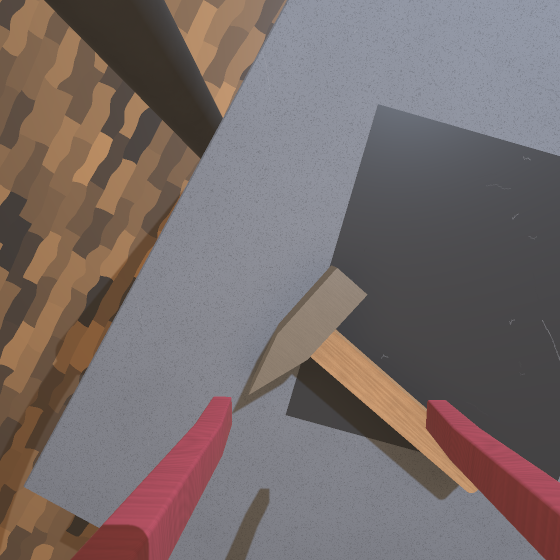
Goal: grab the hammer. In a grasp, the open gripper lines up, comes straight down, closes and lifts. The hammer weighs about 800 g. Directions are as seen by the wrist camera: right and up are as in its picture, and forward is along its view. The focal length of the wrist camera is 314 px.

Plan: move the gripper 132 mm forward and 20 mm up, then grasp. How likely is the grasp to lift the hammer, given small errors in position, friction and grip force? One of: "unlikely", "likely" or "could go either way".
could go either way

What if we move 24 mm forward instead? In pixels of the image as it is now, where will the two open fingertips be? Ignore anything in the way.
[239, 392] and [404, 394]

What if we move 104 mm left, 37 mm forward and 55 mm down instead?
[56, 482] and [207, 485]

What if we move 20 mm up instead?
[231, 366] and [426, 368]

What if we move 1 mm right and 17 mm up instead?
[233, 372] and [427, 375]

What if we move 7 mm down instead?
[231, 426] and [426, 430]

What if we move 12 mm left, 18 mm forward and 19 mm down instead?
[214, 433] and [385, 436]

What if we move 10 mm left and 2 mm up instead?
[210, 406] and [404, 409]

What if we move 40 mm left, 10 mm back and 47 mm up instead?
[131, 307] and [339, 309]
